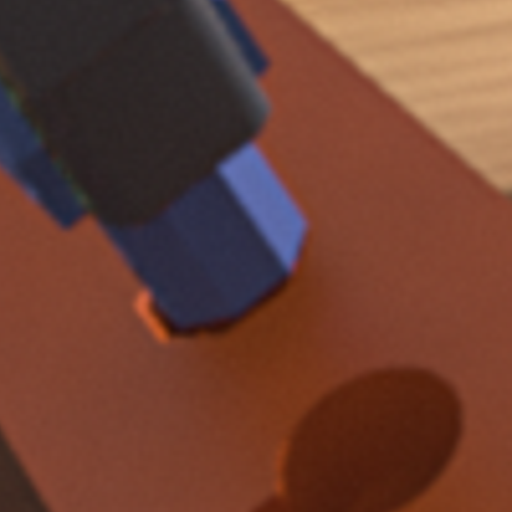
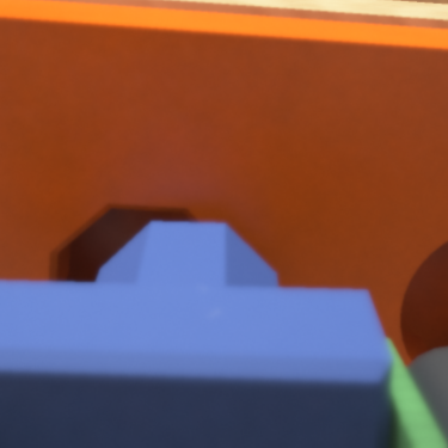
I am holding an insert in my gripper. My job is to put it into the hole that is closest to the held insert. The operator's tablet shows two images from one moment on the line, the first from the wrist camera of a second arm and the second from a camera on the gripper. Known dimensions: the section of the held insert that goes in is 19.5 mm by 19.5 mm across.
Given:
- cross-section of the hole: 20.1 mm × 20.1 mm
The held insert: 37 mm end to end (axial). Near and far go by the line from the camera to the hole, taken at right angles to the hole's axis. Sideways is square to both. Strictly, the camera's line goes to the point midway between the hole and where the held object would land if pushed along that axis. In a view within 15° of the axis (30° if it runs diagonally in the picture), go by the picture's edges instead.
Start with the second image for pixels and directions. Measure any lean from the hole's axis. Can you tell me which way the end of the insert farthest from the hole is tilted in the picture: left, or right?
Left
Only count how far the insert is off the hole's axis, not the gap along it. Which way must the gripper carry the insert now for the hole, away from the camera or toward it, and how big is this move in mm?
Away from the camera, 1 mm.
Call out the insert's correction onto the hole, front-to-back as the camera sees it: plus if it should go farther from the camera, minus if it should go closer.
+1 mm
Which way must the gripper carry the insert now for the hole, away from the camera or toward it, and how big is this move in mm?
Away from the camera, 1 mm.
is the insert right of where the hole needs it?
yes
